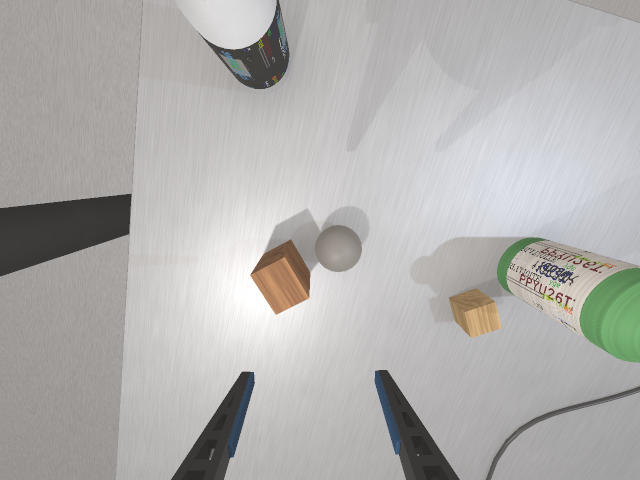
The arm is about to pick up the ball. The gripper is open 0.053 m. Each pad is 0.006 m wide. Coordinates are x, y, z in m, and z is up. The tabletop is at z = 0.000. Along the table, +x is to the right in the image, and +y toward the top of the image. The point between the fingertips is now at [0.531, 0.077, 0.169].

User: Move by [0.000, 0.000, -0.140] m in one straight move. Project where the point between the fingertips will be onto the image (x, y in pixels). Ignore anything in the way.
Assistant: [314, 266]

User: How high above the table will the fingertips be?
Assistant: 0.029 m

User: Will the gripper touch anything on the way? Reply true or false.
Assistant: true

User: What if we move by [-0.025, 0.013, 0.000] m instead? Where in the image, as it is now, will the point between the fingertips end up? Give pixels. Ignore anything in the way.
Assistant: [256, 352]

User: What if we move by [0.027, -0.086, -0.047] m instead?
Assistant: [353, 428]

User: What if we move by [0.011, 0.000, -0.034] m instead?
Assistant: [334, 330]

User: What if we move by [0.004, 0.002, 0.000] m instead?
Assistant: [322, 372]

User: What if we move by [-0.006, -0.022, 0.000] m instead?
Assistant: [302, 416]

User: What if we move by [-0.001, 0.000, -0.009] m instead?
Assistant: [312, 361]

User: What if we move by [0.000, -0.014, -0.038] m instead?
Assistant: [314, 348]

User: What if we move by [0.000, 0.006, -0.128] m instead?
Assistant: [314, 265]
